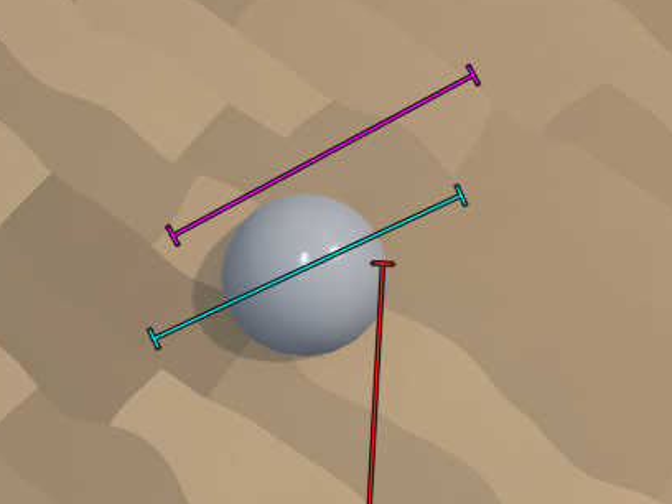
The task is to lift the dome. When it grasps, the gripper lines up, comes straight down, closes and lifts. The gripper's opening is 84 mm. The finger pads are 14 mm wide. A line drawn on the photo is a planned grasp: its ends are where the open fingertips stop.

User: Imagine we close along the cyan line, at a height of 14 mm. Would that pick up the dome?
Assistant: No.
